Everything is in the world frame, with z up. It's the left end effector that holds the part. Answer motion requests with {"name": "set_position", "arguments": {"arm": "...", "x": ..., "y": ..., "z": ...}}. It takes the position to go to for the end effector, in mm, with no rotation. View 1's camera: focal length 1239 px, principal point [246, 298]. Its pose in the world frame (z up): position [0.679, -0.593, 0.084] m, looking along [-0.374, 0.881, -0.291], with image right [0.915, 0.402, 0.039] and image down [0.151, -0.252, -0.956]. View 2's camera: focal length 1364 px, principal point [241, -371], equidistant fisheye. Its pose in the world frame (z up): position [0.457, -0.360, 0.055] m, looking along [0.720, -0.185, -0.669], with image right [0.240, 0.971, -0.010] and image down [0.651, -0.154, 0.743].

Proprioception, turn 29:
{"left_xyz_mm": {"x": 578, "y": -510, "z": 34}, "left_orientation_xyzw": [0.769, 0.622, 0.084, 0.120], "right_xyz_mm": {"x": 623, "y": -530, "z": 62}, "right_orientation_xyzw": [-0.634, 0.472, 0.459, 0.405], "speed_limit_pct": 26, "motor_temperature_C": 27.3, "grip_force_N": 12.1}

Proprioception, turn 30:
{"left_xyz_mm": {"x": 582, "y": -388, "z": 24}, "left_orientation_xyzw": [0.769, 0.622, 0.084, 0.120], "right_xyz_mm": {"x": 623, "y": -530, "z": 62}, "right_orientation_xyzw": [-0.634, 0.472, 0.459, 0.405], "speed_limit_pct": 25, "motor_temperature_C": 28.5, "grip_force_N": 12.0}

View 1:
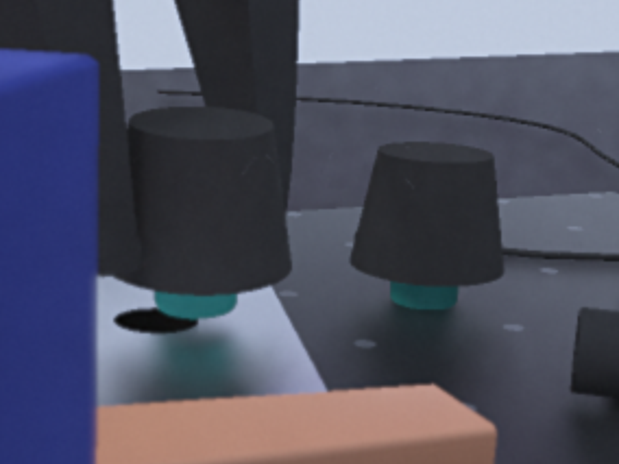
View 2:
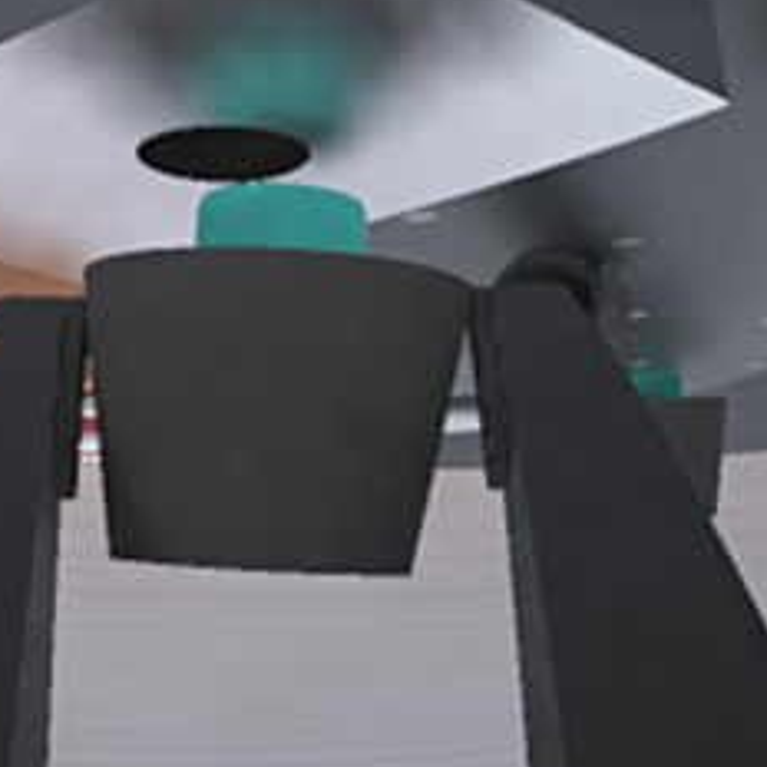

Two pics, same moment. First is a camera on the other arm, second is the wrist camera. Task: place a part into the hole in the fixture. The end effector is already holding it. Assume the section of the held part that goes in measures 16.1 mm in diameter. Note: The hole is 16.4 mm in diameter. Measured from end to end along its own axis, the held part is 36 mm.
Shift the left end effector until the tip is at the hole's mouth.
{"name": "set_position", "arguments": {"arm": "left", "x": 576, "y": -392, "z": 21}}
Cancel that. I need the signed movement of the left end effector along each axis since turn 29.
{"x": 4, "y": 122, "z": -10}
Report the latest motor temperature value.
28.5 C
